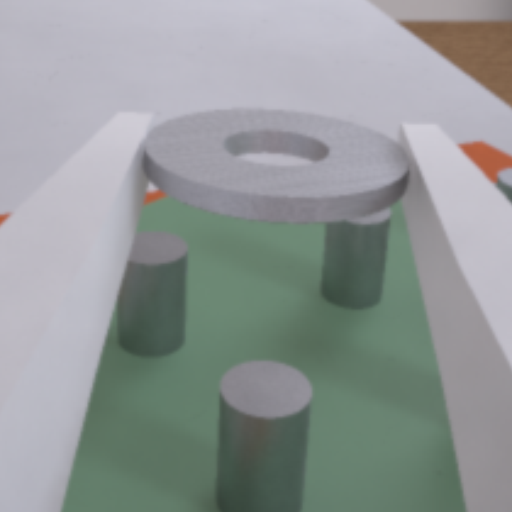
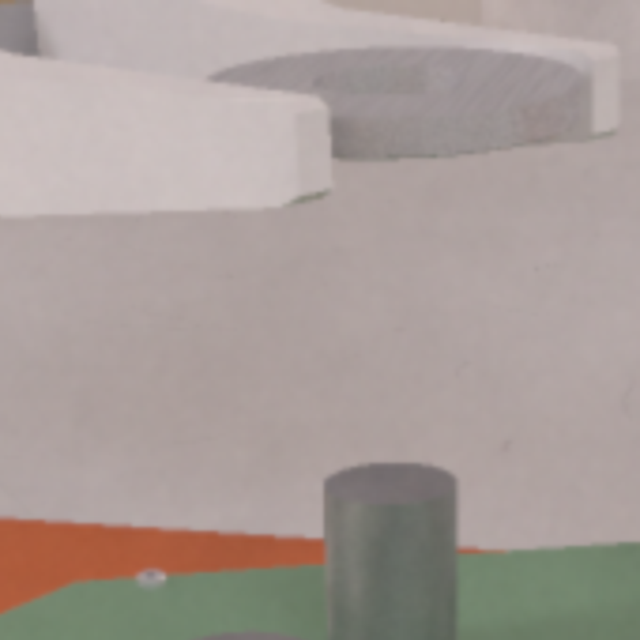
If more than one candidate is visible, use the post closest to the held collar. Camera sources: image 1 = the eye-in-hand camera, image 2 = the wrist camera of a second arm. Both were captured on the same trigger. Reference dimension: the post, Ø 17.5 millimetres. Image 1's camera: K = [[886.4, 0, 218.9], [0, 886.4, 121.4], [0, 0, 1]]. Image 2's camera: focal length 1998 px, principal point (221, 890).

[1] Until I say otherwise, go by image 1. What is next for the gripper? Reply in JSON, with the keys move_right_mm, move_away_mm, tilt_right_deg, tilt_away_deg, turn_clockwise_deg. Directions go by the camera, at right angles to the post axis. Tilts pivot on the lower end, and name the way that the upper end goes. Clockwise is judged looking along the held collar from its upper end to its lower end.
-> {"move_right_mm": 0.9, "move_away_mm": 0.2, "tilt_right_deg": -1, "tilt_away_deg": -2, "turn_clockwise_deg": 0}
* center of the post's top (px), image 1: (266, 387)
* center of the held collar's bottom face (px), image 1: (274, 170)
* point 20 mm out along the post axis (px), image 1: (271, 296)
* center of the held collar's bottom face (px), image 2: (390, 118)
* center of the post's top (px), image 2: (389, 482)
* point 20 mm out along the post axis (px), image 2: (388, 328)
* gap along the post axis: 44.9 mm
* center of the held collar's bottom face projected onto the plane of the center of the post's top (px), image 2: (393, 481)
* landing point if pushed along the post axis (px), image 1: (261, 387)

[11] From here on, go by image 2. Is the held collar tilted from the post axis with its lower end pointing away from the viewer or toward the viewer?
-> away

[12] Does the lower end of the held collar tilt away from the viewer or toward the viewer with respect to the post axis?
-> away
